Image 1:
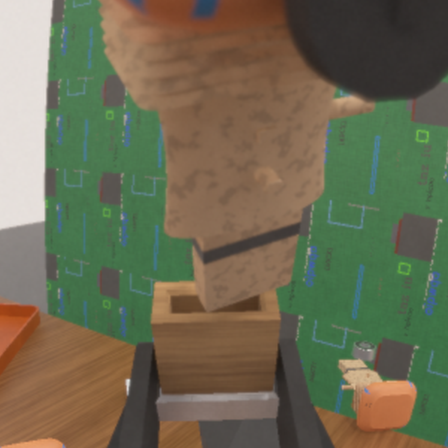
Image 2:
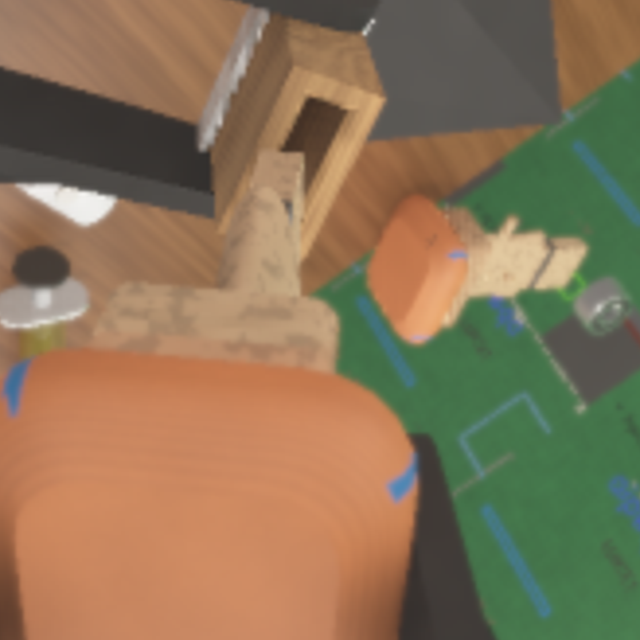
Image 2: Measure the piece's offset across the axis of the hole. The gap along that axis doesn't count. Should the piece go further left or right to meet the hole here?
right
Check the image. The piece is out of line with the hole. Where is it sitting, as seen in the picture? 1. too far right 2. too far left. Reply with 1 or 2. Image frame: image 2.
2
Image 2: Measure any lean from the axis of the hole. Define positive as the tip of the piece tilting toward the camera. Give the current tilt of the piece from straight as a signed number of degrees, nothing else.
-6
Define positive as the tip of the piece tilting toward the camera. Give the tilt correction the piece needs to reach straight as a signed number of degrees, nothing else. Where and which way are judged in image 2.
6
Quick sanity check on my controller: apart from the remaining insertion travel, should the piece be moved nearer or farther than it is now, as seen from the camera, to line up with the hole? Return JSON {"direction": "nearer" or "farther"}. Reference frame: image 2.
{"direction": "nearer"}
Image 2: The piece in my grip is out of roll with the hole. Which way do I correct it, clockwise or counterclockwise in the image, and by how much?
Clockwise, by 21°.
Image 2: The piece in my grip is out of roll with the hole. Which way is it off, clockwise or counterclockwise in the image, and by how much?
Counterclockwise, by 21°.
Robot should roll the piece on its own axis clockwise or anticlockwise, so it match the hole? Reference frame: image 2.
clockwise
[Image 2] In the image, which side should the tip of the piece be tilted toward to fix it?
Left
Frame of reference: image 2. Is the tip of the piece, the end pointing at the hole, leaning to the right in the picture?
Yes
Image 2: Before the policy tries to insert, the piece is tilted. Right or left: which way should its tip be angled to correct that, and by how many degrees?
Left, 10 degrees
